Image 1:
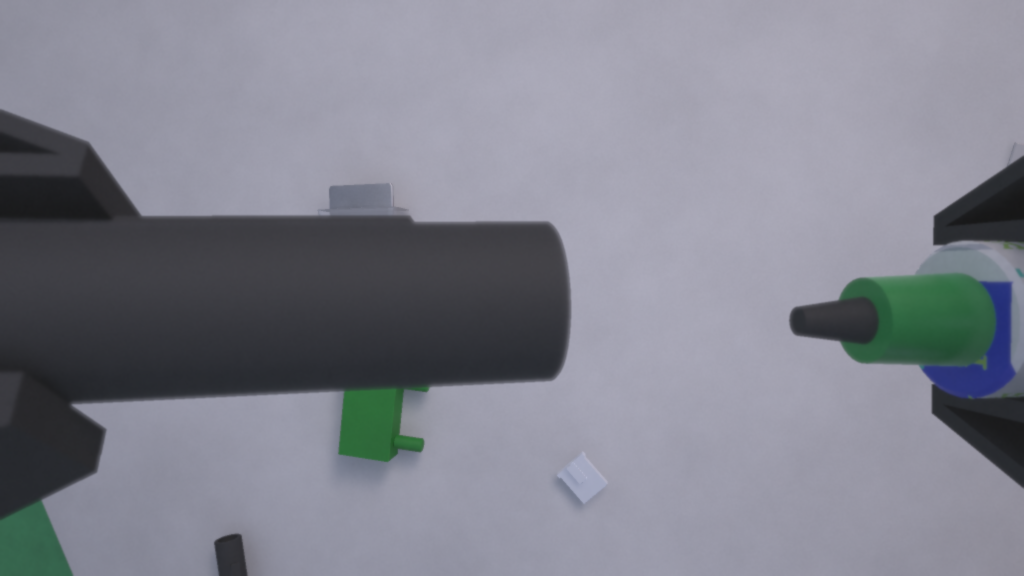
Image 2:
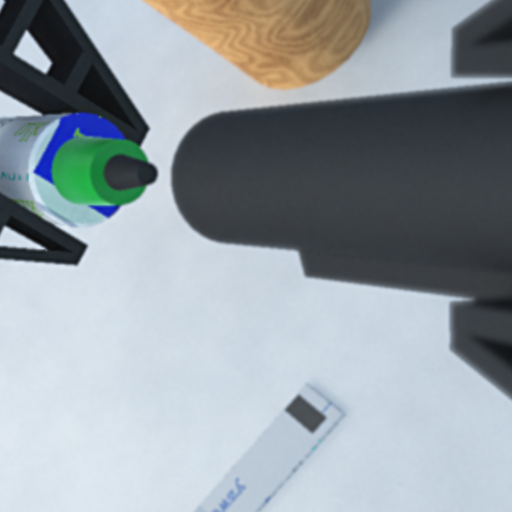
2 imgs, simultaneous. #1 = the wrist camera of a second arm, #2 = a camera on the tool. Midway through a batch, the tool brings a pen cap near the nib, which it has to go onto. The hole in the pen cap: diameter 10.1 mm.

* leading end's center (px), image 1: (549, 300)
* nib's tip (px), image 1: (797, 321)
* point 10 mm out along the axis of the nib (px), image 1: (702, 322)
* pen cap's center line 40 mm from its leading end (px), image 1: (30, 314)
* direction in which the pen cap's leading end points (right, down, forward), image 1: [0.98, -0.02, 0.19]
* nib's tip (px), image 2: (147, 173)
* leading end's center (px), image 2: (229, 177)
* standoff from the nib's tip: 26 mm
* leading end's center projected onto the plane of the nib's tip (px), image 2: (108, 171)
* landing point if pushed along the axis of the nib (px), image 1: (827, 299)
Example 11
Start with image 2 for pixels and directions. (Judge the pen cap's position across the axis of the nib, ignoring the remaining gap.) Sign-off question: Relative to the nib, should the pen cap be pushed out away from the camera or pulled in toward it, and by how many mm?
Out away from the camera, 5 mm
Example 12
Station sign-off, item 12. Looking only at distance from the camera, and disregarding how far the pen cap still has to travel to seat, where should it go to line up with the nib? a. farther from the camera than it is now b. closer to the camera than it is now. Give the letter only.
a
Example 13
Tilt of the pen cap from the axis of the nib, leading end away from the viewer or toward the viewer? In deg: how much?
away, 1°
